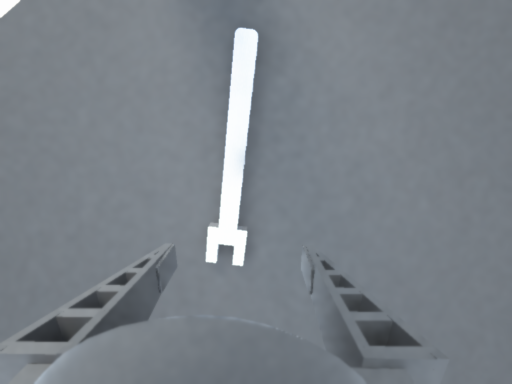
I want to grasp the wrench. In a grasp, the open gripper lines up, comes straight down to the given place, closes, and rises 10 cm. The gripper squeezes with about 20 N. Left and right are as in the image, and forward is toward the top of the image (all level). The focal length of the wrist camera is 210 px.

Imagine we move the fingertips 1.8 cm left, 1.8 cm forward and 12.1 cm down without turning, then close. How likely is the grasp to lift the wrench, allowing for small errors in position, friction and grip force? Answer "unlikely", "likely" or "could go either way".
could go either way

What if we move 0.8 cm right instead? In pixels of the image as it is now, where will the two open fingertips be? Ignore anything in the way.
(190, 255) and (316, 256)

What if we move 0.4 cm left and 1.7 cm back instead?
(173, 280) and (293, 282)
